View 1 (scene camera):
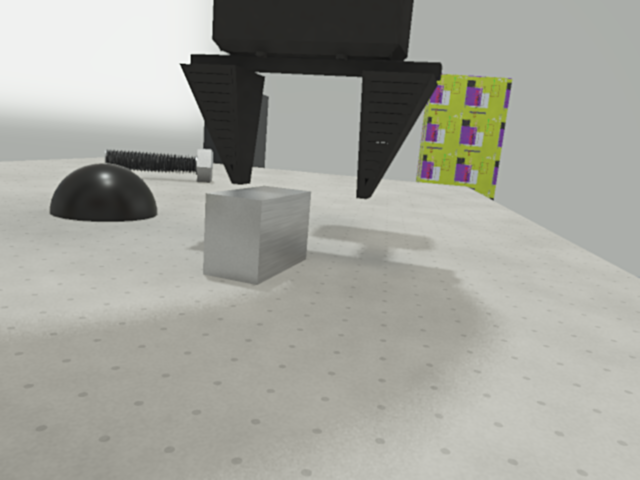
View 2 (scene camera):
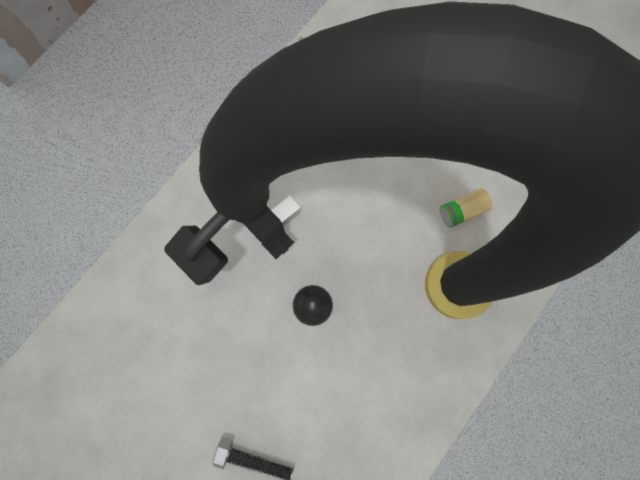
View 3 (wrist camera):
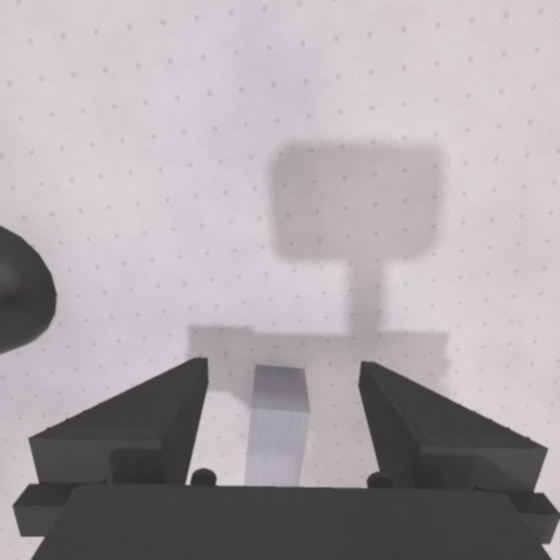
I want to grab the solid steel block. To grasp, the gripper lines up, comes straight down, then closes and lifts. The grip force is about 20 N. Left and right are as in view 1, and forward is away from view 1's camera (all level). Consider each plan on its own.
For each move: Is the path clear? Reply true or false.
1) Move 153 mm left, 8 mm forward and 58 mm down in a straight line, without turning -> false
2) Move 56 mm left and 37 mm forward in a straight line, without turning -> true
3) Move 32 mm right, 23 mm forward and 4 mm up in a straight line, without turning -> true
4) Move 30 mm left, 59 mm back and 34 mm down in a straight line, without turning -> false
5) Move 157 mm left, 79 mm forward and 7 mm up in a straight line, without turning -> true
